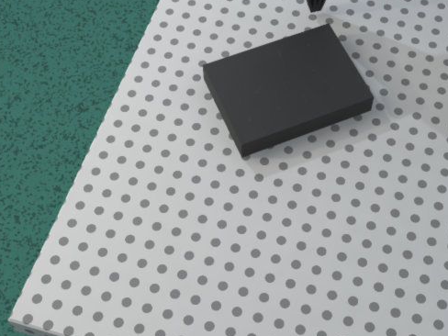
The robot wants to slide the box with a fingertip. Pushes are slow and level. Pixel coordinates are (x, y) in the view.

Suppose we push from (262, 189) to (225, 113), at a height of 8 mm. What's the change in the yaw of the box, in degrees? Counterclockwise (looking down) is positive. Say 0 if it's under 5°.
-28

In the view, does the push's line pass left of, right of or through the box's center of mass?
Left of it

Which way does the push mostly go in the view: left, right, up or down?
up
